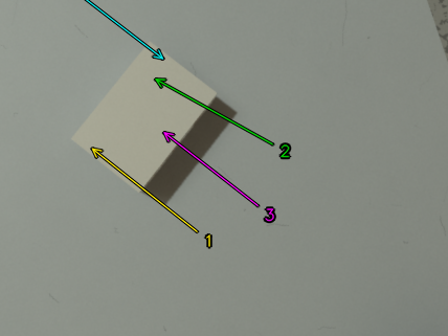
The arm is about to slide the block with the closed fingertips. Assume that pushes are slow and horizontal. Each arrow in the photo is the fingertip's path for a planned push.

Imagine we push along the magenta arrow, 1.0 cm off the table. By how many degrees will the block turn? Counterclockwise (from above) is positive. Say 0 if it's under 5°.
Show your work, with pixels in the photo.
The push goes from [258, 205] to [164, 132].
In the photo, it goes mostly left.
The center of mass is at [145, 119].
The push's line passes through the center of mass.
Pushing left, through the center of mass, slides it with almost no turn.
Answer: 0
